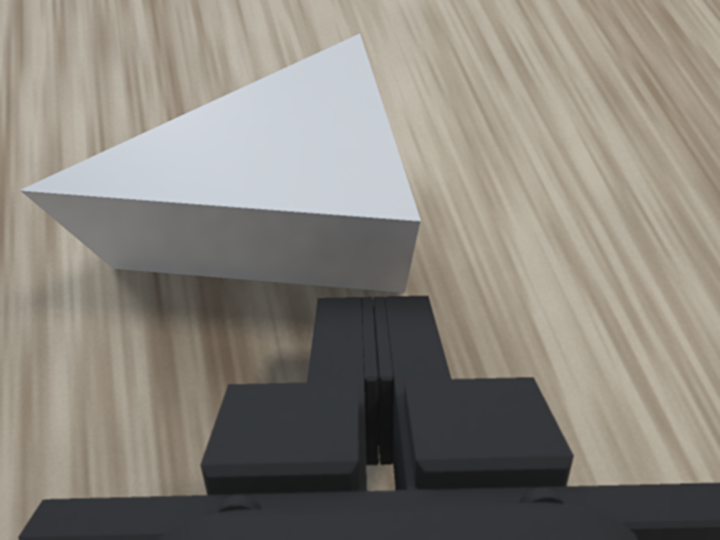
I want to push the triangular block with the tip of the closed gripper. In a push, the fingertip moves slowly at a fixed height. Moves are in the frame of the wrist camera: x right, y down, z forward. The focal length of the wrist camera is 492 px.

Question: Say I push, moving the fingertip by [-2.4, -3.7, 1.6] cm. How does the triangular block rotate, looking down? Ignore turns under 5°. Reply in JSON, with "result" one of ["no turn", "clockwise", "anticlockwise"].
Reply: {"result": "anticlockwise"}
